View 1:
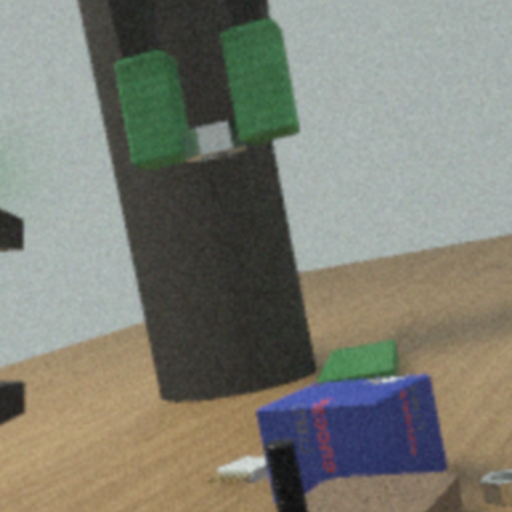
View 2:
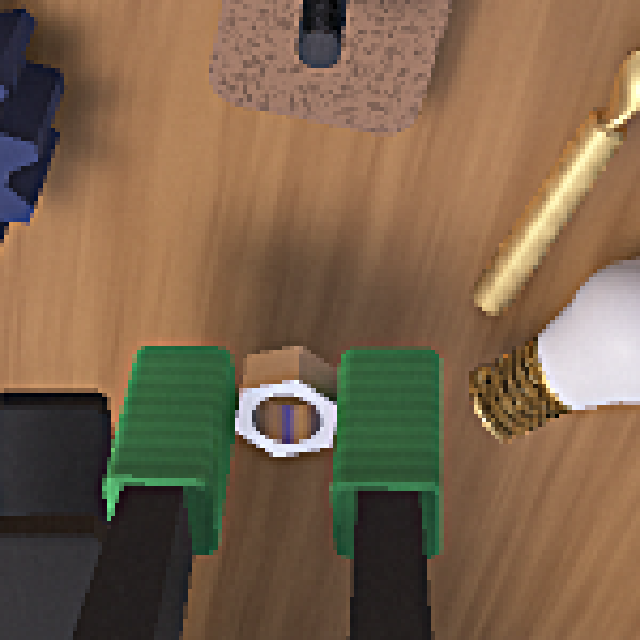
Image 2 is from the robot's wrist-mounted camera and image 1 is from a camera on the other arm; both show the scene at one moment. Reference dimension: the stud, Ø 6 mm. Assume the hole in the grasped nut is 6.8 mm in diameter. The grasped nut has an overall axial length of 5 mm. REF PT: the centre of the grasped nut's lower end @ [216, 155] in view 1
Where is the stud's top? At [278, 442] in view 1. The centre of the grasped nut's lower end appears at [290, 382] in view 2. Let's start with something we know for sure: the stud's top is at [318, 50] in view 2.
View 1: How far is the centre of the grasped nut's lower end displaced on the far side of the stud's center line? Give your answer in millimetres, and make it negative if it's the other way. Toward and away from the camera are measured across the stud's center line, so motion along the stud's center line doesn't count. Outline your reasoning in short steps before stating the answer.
View 1: leading end at [216, 155], stud at [278, 442]
View 2: leading end at [290, 382], stud at [318, 50]
Let g be the gap along the axis, d the offset away from view 1's camera, and s the offset to the right in view 1
s ≈ -0.9 mm
In view 1 it looks 52.1 mm out along the axis: 0.98 g + 0.2 d = 52.1
In view 2 it looks 32.7 mm out along the axis: 0.53 g - 0.8 d - 0.29 s = 32.7
Solving: g = 54.1 mm, d = -4.7 mm
Answer: -4.7

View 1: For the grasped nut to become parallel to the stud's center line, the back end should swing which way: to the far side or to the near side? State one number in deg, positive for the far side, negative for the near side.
0

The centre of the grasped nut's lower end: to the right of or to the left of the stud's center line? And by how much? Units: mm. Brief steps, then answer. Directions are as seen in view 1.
Leading end at [216, 155], stud at [278, 442]
Gap along the axis ≈ 54.2 mm
Pushed straight on, it lands at [275, 449]
Its miss has a component of 5.0 px left
Scale that way ≈ 5.5 px/mm
Offset = 5.0 / 5.5 = 0.9 mm
Answer: Left, 0.9 mm

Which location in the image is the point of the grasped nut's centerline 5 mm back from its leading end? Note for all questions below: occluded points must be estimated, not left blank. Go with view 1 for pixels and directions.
[210, 128]

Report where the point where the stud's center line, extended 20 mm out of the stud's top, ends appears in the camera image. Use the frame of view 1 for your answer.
[257, 338]

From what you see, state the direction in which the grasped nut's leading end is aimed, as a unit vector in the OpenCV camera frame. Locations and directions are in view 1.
[0.21, 0.98, 0.06]

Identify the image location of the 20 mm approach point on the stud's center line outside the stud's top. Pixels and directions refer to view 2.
[308, 142]

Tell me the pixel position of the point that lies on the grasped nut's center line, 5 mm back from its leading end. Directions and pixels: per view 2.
[286, 418]

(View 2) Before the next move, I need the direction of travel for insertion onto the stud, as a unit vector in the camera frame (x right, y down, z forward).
[0.00, -0.57, 0.82]

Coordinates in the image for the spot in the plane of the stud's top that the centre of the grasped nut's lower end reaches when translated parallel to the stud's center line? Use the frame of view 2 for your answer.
[321, 82]

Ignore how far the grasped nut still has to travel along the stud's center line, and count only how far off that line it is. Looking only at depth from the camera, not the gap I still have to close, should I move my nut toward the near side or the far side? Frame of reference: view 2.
Toward the near side.

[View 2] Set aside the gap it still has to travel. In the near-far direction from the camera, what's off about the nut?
It's too far from the camera.
